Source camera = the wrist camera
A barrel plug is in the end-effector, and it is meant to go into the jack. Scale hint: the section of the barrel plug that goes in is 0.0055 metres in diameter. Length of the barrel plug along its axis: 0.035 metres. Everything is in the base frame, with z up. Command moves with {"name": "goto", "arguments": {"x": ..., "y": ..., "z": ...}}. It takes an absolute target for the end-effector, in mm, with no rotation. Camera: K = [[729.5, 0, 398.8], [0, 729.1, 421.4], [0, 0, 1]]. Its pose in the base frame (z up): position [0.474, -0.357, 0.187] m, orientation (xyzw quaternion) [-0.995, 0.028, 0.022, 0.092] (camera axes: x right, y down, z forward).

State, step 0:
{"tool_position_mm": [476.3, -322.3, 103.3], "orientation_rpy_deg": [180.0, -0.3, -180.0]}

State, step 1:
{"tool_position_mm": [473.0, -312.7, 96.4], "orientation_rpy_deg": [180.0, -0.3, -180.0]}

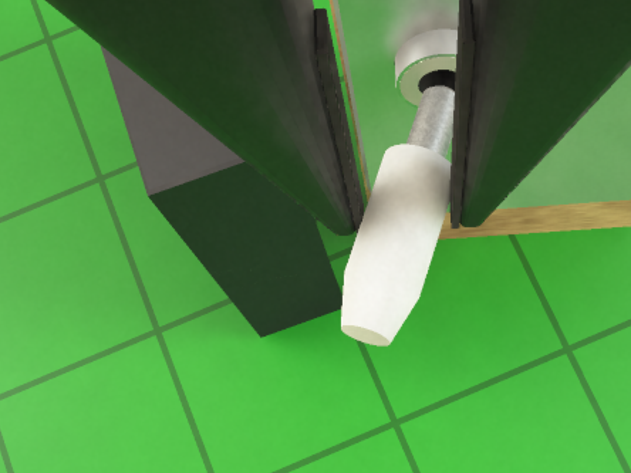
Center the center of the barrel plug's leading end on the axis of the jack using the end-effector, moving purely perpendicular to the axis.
{"name": "goto", "arguments": {"x": 472.8, "y": -312.7, "z": 93.6}}

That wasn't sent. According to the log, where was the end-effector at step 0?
[476.3, -322.3, 103.3]

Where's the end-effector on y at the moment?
-312.7
